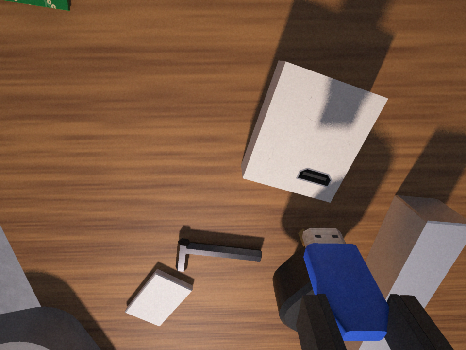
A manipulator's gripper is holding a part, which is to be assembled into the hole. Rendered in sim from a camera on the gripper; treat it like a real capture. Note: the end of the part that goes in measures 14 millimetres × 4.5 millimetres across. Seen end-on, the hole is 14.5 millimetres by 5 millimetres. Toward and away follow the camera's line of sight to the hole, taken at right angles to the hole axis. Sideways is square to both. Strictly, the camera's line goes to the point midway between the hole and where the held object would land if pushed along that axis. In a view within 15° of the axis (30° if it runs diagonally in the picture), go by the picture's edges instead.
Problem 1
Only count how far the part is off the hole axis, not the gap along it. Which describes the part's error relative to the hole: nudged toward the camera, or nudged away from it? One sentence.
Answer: It's nudged away from the camera.
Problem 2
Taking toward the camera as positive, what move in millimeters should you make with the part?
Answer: 7.9 mm
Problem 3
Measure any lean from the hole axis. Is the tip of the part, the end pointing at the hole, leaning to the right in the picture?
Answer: Yes
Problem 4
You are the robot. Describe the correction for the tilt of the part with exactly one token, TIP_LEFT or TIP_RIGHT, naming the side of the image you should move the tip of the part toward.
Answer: TIP_LEFT
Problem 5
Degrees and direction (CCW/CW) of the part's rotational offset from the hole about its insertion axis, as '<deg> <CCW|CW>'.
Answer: 16.2 CCW
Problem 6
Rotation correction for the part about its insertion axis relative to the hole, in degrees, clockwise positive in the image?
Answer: +16.2
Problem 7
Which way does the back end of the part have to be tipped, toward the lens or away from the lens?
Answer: Toward the lens
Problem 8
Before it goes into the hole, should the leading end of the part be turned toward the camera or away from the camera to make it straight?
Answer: away
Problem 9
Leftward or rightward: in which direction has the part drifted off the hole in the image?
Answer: Leftward
